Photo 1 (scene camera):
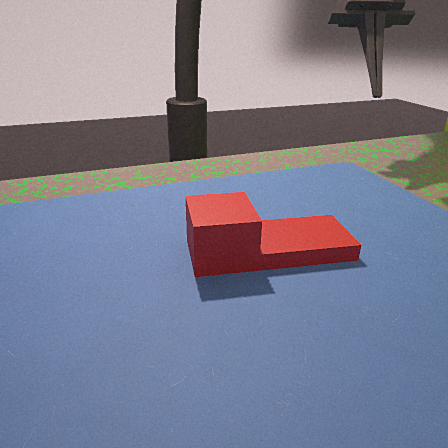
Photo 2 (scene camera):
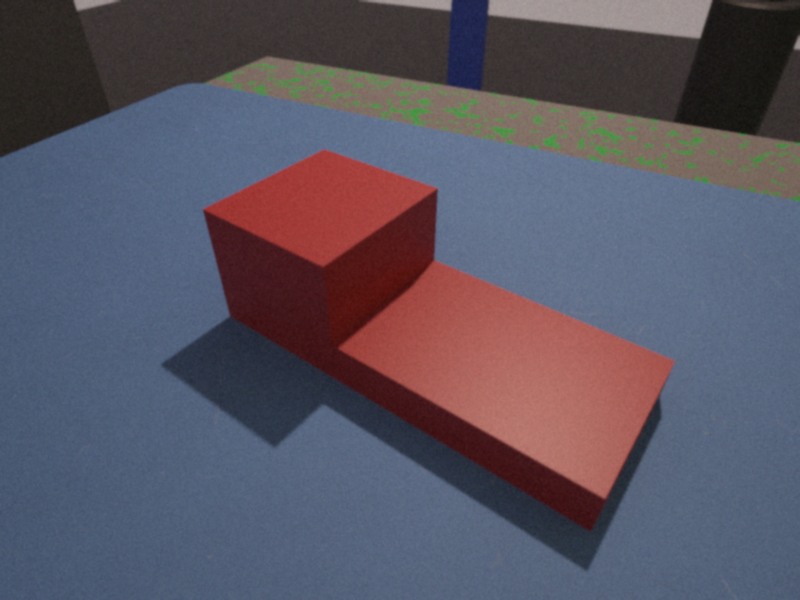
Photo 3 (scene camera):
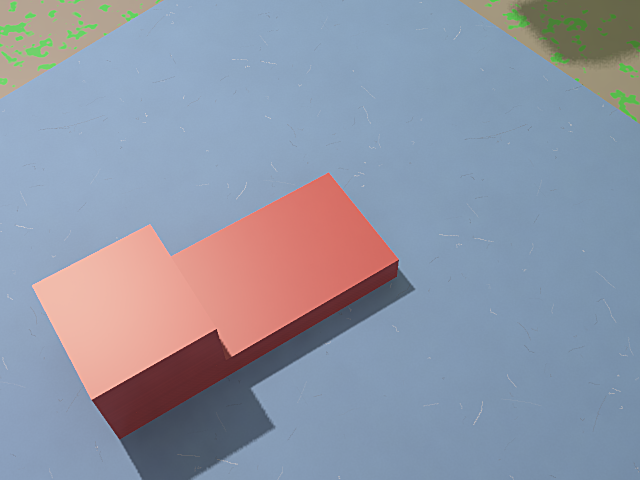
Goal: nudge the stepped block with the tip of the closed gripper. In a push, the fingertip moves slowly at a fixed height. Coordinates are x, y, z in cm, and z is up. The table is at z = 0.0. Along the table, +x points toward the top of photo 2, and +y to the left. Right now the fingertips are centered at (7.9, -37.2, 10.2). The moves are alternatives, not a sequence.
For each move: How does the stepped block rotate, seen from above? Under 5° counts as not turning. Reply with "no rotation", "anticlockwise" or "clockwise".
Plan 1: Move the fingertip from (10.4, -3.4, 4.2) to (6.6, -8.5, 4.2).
anticlockwise
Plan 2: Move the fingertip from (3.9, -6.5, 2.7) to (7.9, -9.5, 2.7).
clockwise
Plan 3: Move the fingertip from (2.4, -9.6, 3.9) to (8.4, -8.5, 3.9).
clockwise
